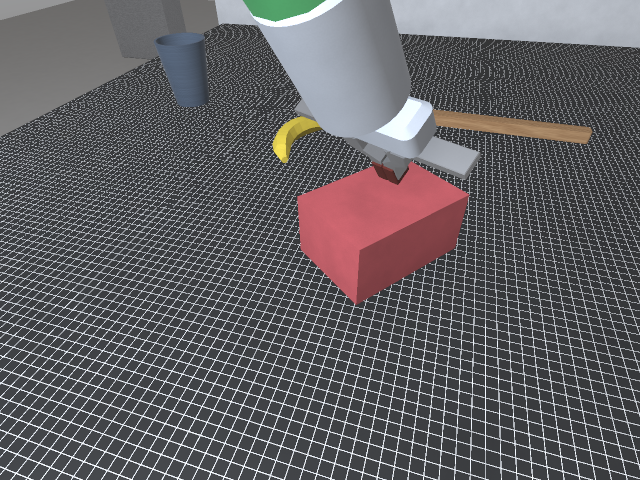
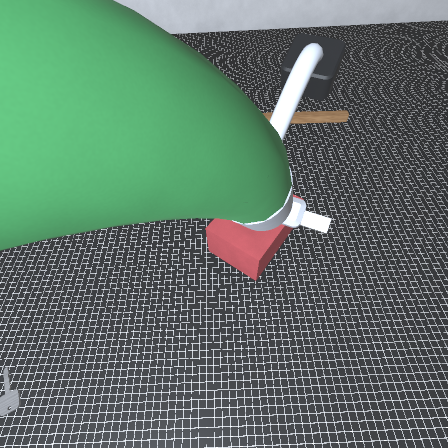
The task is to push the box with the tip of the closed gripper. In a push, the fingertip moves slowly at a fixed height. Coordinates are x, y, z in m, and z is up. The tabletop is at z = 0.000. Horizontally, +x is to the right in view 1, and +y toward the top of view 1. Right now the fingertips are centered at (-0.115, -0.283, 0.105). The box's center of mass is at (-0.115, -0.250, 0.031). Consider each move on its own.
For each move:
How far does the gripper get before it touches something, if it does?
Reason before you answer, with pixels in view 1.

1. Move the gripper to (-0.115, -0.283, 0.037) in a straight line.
Path of the gripper's tip: (393, 172) to (385, 242)
Height above the table: 0.105 m to 0.037 m
After 0.040 m, a finger hits the box at (382, 222).
Answer: About 0.040 m

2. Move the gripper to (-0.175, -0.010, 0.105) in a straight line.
Path of the gripper's tip: (393, 172) to (315, 58)
Height above the table: 0.105 m to 0.105 m
Nothing is in the way.
Answer: All the way

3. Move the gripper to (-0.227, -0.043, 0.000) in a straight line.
Path of the gripper's tip: (393, 172) to (278, 148)
Height above the table: 0.105 m to 0.000 m
After 0.243 m, a finger hits the banana at (280, 152).
Answer: About 0.243 m

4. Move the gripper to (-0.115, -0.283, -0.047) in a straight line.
Path of the gripper's tip: (393, 172) to (378, 306)
Height above the table: 0.105 m to -0.047 m
After 0.040 m, a finger hits the box at (382, 222).
Answer: About 0.040 m
